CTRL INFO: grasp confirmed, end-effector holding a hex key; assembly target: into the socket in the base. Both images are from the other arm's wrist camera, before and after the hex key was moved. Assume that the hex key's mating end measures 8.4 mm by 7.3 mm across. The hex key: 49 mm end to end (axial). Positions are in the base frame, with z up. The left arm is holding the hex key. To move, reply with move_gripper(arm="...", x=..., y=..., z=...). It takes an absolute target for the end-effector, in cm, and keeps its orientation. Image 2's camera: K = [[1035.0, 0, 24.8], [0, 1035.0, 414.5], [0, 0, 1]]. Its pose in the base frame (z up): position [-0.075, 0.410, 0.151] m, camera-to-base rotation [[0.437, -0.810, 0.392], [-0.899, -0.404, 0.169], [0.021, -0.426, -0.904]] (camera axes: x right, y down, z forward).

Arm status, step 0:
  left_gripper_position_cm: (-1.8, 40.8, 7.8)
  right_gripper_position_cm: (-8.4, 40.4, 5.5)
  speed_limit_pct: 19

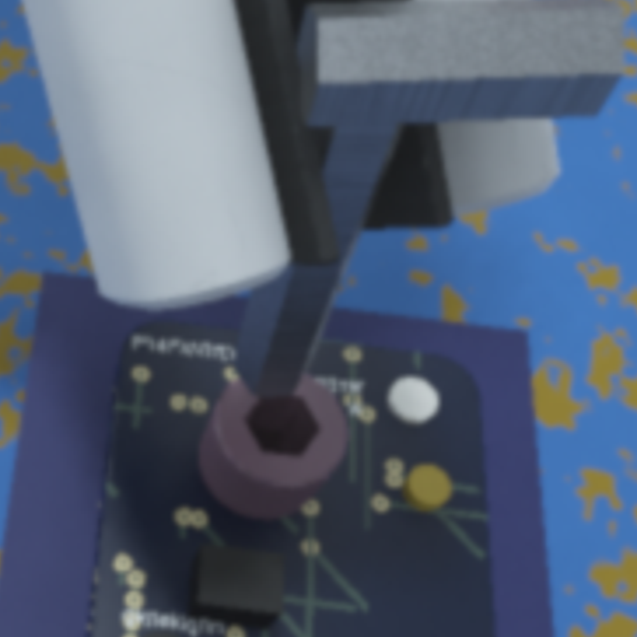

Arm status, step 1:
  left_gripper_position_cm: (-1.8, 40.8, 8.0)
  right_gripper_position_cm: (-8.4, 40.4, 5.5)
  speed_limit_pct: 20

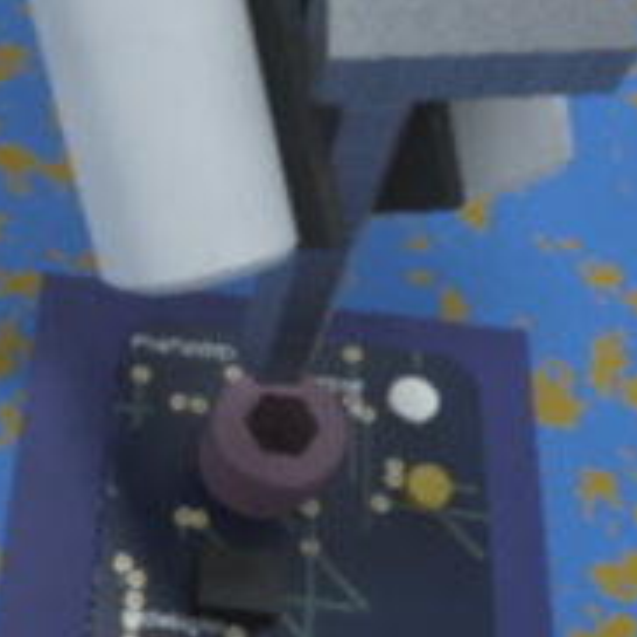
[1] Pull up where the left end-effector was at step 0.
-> (-1.8, 40.8, 7.8)
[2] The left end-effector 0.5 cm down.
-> move_gripper(arm="left", x=-1.8, y=40.8, z=7.5)
